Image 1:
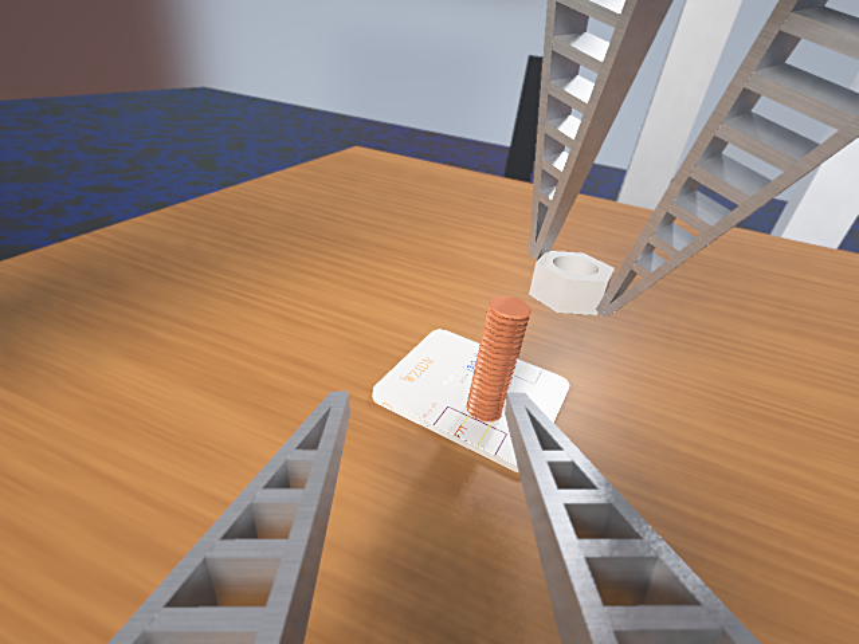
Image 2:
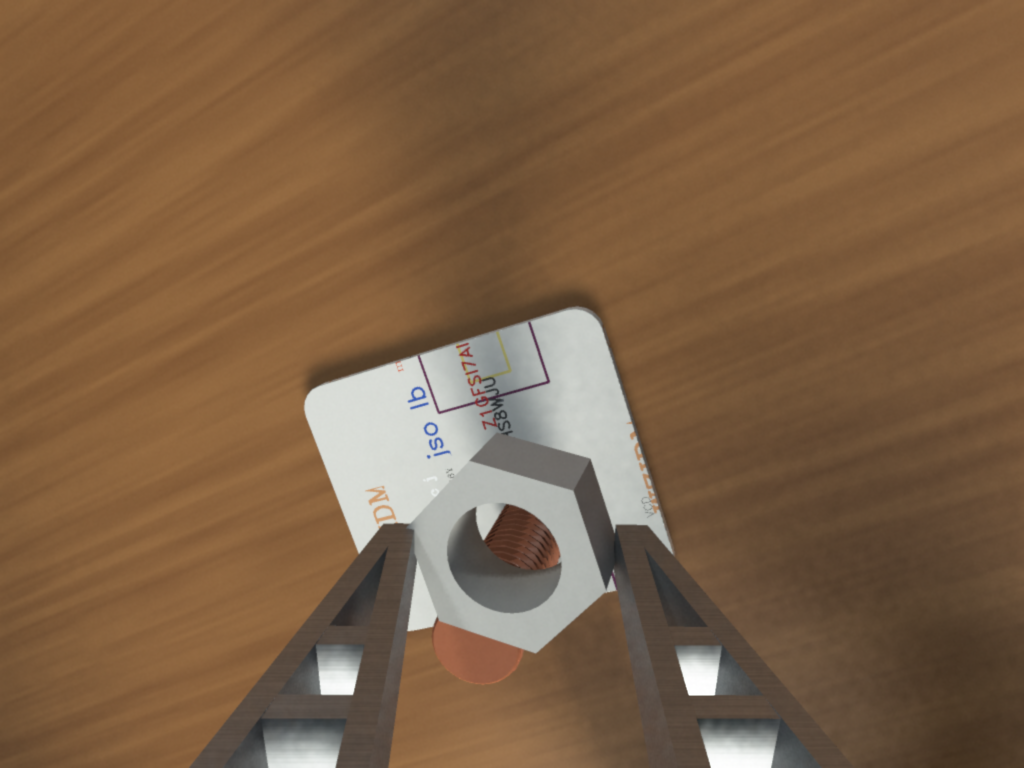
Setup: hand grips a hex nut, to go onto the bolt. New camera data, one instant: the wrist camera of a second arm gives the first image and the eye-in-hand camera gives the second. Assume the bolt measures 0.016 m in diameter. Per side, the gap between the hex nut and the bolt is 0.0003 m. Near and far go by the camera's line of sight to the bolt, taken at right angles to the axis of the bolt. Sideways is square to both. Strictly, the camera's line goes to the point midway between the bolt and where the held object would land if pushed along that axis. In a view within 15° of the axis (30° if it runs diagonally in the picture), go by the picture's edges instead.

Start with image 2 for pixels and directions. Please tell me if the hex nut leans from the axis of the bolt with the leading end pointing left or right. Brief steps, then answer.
Leading end at [527, 520]
10 mm back along its center line: [510, 547]
If it were straight, that would be at [512, 548]
The difference has a component of 2.6 px left
At about 7.0 px/mm, that's 2.6 / 7.0 = 0.4 mm
Its rear end leans asin(0.4 / 10) = 2° that way, so its leading end points right
Final answer: right
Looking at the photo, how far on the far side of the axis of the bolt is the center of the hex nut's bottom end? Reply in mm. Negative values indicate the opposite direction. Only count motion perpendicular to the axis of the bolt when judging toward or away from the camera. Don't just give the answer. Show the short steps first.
Image 2: leading end at [527, 520], bolt at [474, 644]
Image 1: leading end at [566, 297], bolt at [510, 305]
Let g be the gap along the axis, d the offset away from image 2's camera, and s the offset to the right in image 2
s ≈ -1.5 mm
In image 2 it looks -19.9 mm out along the axis: 0.58 g + 0.81 d + 0.01 s = -19.9
In image 1 it looks 7.8 mm out along the axis: 0.88 g - 0.27 d - 0.4 s = 7.8
Solving: g = 0.5 mm, d = -24.9 mm
Final answer: -24.9
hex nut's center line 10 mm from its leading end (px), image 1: [573, 274]
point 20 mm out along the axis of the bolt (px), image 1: [522, 255]
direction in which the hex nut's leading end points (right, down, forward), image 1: [-0.09, 0.86, 0.49]
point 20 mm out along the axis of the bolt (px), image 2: [437, 721]
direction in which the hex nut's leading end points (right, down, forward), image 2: [0.26, -0.24, 0.94]
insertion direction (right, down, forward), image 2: [0.23, -0.24, 0.94]
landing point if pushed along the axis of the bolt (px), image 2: [528, 518]
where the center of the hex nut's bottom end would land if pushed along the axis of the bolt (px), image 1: [566, 299]
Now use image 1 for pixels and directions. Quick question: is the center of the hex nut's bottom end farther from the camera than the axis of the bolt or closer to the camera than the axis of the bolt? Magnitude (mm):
farther, 16.3 mm
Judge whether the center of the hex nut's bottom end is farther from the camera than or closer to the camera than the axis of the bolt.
farther
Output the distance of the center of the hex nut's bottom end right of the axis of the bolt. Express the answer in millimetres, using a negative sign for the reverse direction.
19.0
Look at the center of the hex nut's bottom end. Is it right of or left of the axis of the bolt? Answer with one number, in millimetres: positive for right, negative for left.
19.0
